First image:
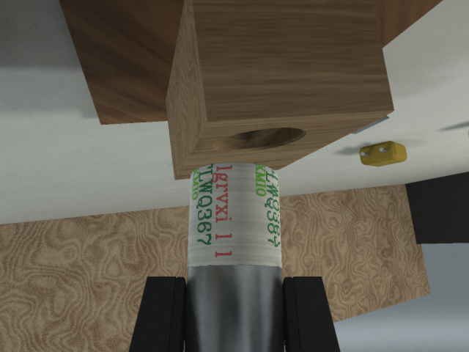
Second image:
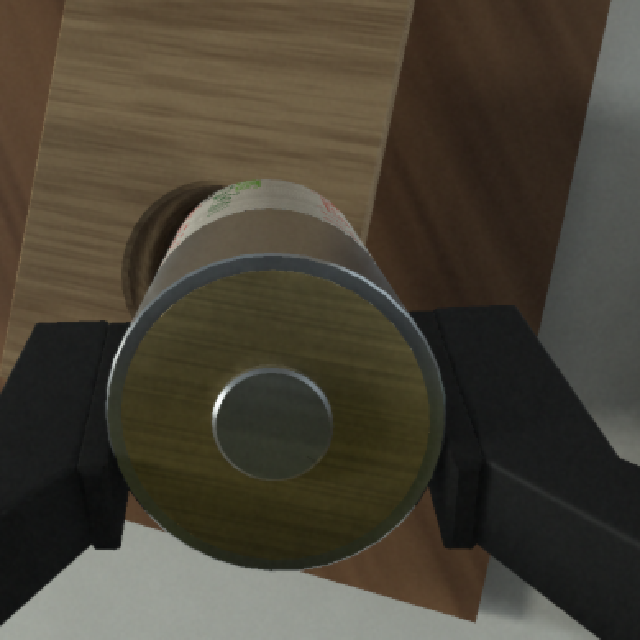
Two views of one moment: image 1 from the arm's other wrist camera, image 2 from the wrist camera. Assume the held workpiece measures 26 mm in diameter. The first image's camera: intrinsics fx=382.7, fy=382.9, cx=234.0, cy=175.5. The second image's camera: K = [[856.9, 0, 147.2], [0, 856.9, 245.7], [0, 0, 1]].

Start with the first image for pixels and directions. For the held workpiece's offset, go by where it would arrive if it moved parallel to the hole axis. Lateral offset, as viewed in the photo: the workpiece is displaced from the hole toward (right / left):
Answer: Left

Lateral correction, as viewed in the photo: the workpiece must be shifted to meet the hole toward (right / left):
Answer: Right

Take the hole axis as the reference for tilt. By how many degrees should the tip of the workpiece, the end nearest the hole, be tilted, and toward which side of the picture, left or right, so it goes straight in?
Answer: 7° to the left

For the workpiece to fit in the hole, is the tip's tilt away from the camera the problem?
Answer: Yes

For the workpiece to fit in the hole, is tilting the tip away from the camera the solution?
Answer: No
